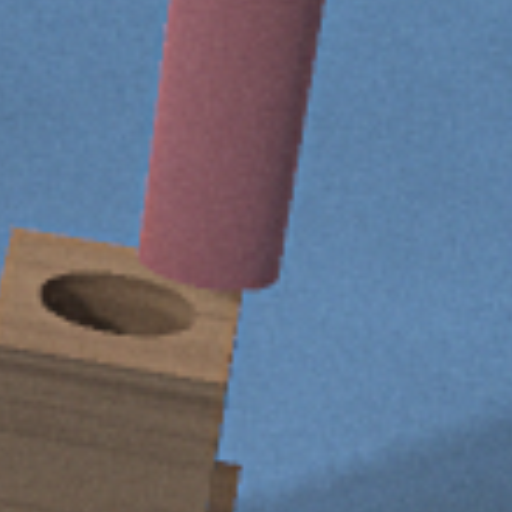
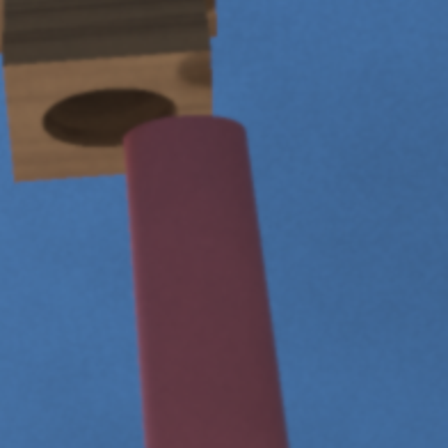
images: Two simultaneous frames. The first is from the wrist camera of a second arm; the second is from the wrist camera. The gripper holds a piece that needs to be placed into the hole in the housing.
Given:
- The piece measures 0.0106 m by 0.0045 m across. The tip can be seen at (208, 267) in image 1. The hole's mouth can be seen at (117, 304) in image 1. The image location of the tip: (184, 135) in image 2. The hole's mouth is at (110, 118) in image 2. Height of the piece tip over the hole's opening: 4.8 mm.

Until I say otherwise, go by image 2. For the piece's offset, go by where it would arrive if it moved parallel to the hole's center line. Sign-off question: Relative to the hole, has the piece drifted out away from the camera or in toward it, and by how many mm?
In toward the camera, 0.6 mm
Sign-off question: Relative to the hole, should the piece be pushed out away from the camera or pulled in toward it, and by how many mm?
Out away from the camera, 0.6 mm
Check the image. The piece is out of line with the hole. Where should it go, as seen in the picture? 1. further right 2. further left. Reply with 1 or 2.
2
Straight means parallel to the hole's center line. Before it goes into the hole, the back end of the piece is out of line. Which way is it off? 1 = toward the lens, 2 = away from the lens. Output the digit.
2
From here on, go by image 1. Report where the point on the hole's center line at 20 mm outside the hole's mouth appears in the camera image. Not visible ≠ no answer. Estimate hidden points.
(139, 121)
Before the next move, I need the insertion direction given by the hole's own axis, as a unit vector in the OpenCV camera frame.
[-0.02, 0.70, 0.72]
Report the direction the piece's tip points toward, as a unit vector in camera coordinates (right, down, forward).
[-0.01, 0.65, 0.76]
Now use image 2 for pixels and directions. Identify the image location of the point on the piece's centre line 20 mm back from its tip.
(200, 286)
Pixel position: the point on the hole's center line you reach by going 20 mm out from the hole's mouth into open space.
(118, 251)
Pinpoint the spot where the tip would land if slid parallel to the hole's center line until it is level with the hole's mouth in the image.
(181, 104)
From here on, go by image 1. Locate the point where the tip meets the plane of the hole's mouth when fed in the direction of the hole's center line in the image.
(201, 310)
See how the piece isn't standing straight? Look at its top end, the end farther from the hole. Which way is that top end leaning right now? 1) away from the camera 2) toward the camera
2
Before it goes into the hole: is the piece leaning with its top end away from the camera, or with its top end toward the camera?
toward
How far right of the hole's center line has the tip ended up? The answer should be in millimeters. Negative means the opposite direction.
6.3
